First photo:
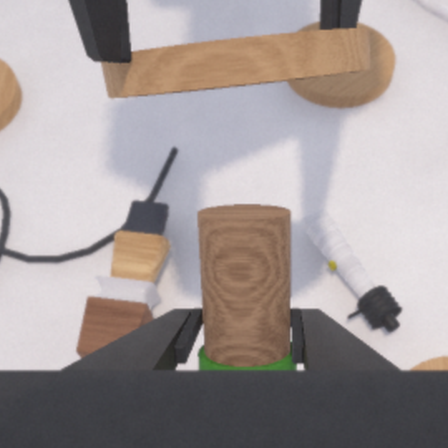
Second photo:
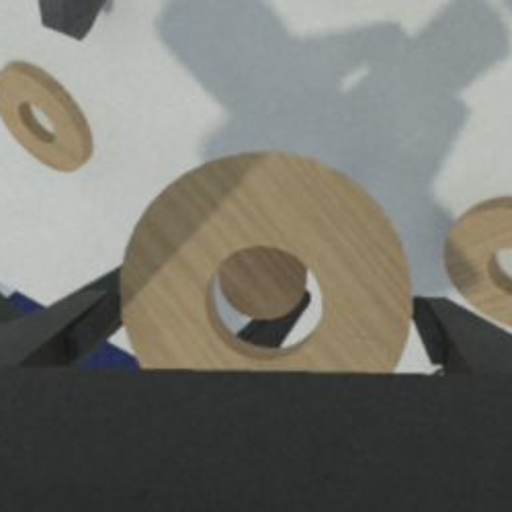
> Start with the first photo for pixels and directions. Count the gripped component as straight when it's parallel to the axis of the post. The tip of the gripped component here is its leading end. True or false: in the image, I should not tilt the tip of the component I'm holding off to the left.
False

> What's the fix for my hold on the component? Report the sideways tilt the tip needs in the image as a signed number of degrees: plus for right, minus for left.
-5.7°

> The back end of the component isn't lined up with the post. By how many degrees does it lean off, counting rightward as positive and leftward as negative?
-5.7°

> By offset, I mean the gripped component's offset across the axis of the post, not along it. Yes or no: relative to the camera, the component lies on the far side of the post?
Yes

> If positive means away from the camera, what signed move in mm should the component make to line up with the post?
-4.9 mm

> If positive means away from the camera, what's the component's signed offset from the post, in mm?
+4.9 mm

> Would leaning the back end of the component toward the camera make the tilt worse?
Yes

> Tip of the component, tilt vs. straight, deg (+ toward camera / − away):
-2.8°
